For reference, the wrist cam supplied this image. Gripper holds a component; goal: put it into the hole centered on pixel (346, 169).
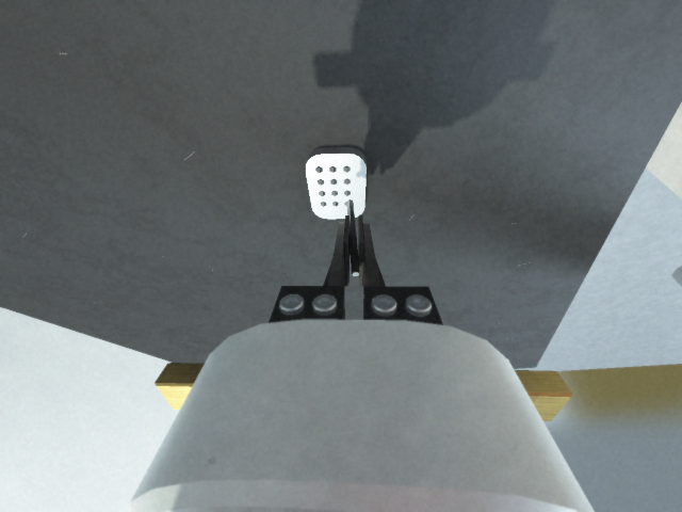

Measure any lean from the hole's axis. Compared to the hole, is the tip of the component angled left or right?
Left.
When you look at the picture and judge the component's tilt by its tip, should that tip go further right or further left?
The tip should go further right.
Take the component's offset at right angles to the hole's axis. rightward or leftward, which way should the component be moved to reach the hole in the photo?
leftward
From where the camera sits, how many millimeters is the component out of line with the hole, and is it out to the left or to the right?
2 mm, to the right
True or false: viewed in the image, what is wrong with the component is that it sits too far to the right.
True
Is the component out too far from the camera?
Yes
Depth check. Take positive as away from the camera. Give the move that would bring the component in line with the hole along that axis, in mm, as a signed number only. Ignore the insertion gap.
-8
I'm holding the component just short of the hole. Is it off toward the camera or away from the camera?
It's off away from the camera.
